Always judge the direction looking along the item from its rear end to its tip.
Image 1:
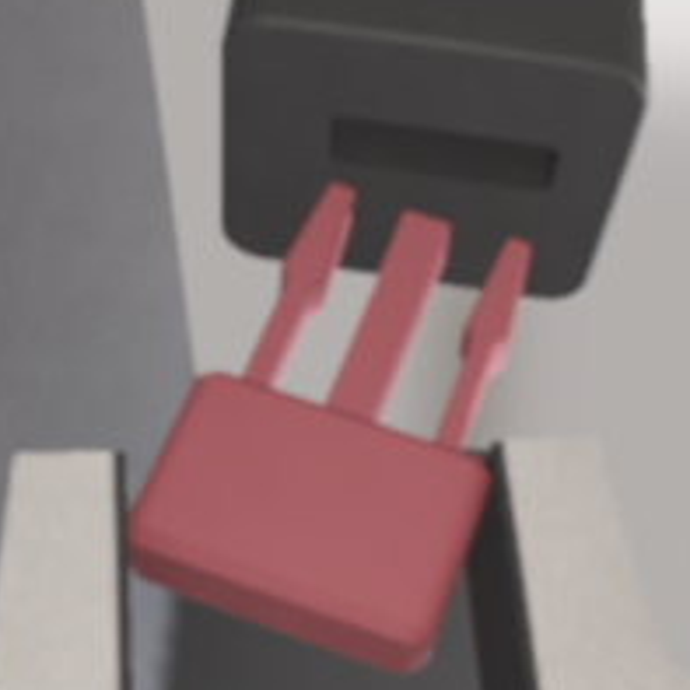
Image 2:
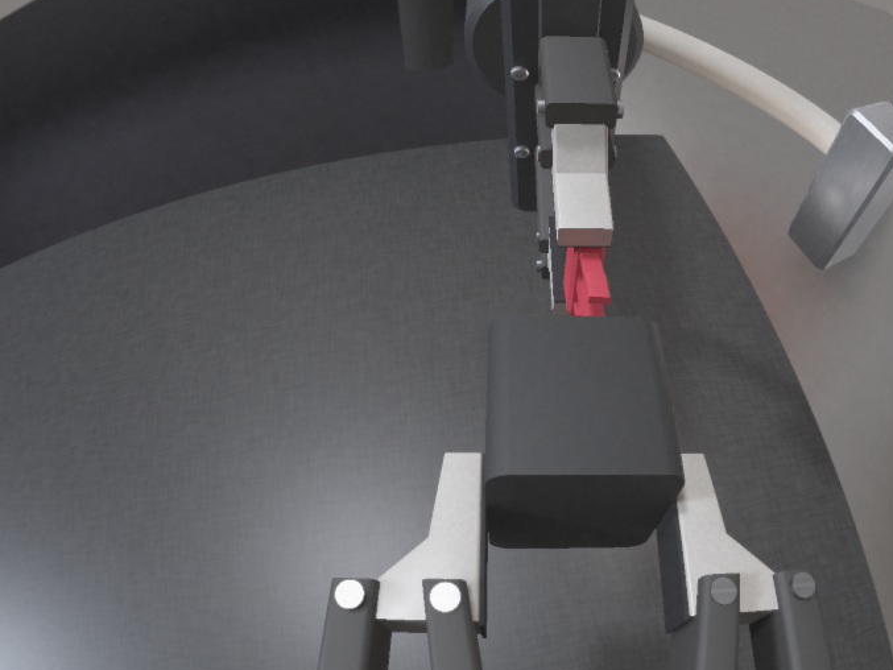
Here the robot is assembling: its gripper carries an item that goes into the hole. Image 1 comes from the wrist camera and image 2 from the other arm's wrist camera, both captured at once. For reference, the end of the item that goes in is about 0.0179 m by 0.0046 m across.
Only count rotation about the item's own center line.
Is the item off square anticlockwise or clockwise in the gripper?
Anticlockwise
